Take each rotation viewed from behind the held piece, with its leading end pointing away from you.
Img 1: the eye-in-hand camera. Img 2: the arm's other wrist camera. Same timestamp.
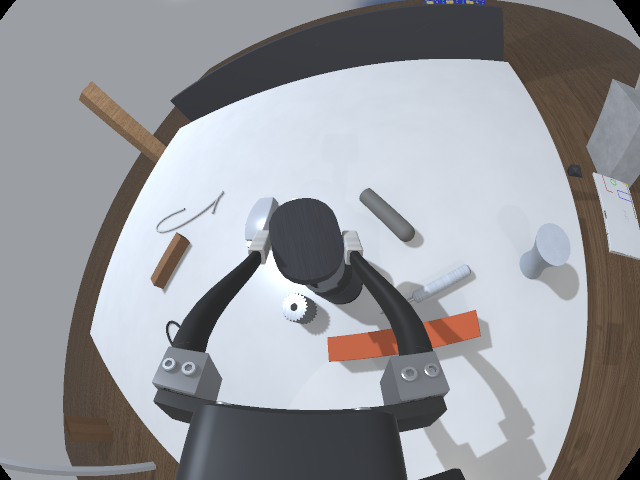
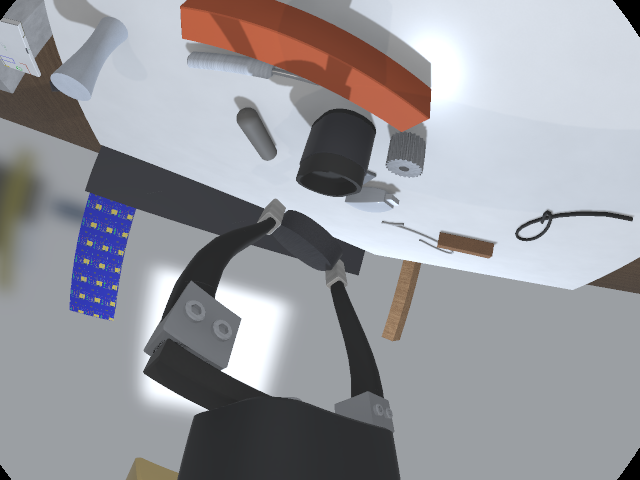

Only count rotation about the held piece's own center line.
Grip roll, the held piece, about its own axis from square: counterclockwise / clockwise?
Counterclockwise
